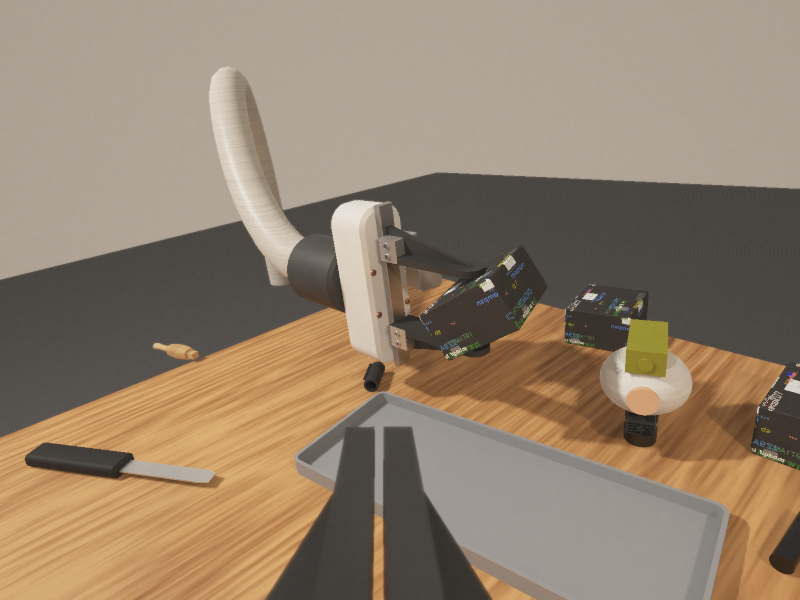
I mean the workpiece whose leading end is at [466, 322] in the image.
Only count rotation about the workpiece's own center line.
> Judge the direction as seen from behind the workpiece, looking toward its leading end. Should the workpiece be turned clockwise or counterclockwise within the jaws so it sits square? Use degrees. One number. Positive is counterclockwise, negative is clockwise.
31.4
